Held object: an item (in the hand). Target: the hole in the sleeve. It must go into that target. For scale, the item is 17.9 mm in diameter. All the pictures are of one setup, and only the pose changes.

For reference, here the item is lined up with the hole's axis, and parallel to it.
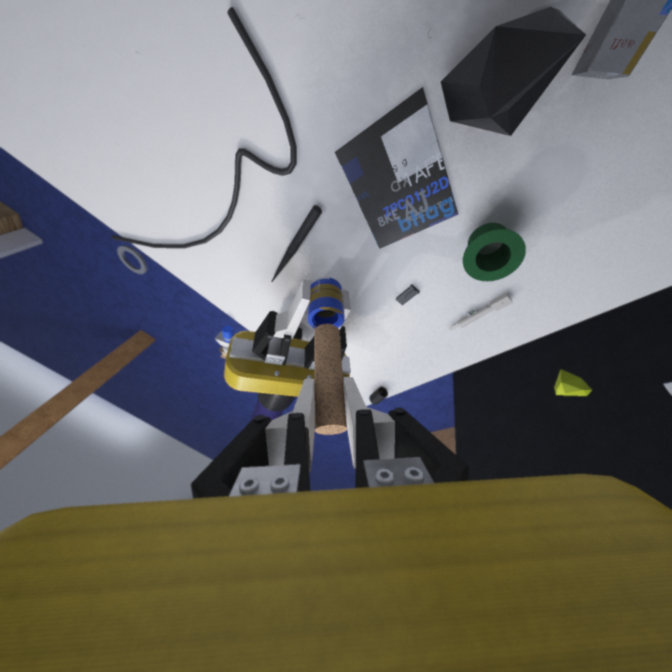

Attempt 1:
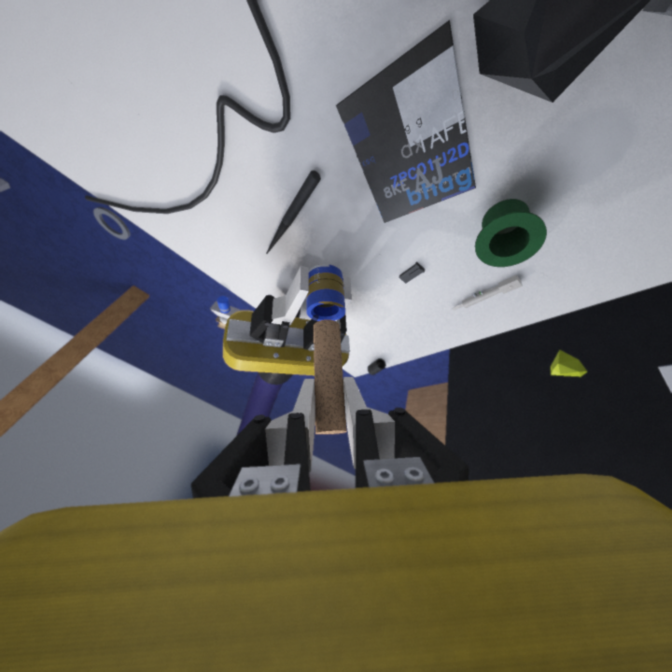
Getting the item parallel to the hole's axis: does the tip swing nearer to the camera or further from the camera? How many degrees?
0 deg
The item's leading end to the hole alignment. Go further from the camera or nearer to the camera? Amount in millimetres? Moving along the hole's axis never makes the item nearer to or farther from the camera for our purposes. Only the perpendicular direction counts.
further, 0.1 mm
